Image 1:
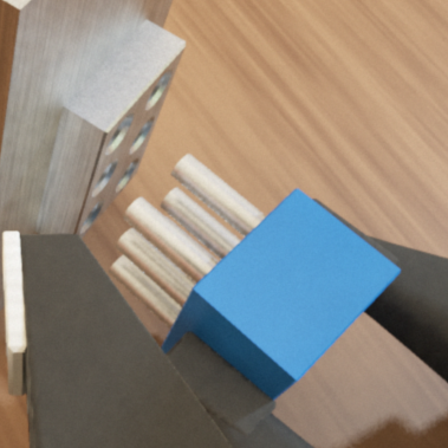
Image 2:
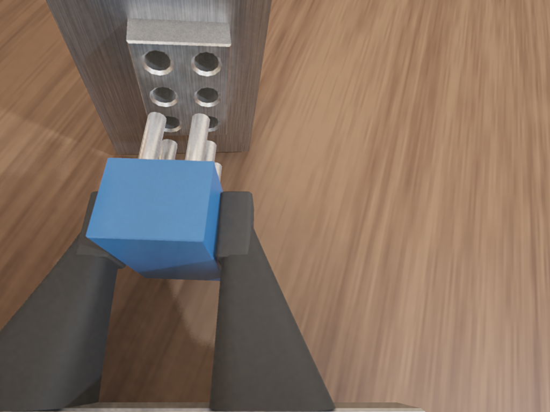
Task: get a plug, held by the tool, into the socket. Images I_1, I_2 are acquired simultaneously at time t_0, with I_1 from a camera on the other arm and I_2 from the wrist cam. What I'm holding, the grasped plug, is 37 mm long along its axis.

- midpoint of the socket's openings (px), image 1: [124, 156]
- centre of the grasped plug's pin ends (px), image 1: [146, 217]
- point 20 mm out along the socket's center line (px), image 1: [223, 218]
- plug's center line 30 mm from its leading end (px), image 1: [276, 330]
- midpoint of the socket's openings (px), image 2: [186, 97]
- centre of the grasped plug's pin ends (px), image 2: [189, 144]
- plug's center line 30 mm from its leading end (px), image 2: [173, 237]
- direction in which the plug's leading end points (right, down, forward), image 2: [0.04, -0.91, 0.42]
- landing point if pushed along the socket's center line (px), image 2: [188, 123]
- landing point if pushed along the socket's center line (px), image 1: [110, 194]
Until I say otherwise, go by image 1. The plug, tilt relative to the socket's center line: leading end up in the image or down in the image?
up
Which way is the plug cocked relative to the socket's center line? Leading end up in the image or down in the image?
up
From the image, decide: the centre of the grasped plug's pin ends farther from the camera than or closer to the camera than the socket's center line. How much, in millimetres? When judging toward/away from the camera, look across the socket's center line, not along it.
farther, 9.1 mm
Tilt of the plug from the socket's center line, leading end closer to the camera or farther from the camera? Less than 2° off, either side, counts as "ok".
farther
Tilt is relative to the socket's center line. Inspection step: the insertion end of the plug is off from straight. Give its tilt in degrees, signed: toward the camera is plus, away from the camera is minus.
-5.3°
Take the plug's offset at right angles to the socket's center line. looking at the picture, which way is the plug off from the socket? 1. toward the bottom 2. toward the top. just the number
1
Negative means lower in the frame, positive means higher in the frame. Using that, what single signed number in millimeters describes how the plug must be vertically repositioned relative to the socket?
+7.0 mm
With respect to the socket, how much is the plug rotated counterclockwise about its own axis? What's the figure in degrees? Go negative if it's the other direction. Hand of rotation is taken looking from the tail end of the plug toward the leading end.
8.7
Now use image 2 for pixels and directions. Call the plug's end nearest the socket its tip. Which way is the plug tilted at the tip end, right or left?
Right
